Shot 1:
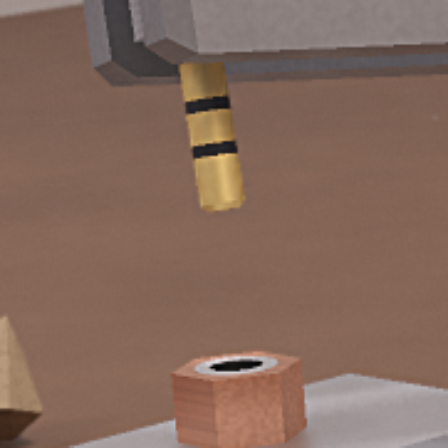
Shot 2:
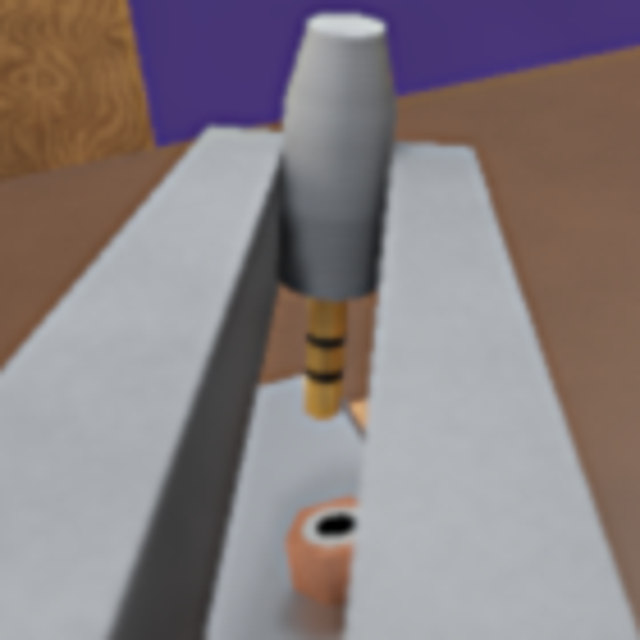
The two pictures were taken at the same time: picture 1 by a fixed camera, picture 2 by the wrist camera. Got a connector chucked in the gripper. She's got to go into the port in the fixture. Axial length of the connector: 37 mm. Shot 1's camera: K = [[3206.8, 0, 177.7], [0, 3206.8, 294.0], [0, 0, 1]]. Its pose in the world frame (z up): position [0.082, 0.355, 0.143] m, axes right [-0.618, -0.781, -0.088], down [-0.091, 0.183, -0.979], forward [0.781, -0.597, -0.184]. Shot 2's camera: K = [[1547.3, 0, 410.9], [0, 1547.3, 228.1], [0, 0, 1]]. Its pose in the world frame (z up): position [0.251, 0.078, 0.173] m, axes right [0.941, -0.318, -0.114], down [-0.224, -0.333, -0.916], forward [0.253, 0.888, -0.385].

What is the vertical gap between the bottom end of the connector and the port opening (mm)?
12 mm
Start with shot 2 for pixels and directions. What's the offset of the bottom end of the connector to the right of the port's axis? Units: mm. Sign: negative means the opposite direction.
0
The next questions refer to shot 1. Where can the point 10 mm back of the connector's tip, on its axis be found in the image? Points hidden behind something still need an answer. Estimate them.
[204, 82]
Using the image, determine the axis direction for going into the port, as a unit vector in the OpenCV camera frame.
[0.09, 0.98, 0.18]
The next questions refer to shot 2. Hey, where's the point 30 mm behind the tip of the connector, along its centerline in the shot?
[341, 107]
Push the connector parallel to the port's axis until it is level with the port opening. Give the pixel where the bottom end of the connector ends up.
[339, 526]
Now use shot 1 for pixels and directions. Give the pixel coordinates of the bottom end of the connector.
[223, 209]
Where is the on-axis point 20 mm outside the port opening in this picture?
[214, 113]
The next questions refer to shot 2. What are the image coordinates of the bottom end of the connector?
[321, 414]
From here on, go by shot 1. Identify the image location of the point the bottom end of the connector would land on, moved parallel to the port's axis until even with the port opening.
[237, 364]
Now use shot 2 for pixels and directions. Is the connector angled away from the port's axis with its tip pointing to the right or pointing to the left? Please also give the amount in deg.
left, 11°
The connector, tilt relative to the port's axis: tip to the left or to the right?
left
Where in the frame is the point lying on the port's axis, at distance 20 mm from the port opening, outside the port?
[307, 340]
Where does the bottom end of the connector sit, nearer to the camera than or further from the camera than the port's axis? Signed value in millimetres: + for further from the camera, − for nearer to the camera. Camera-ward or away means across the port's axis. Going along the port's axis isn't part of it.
0
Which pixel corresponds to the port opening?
[336, 525]
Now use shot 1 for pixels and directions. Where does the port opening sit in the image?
[236, 365]
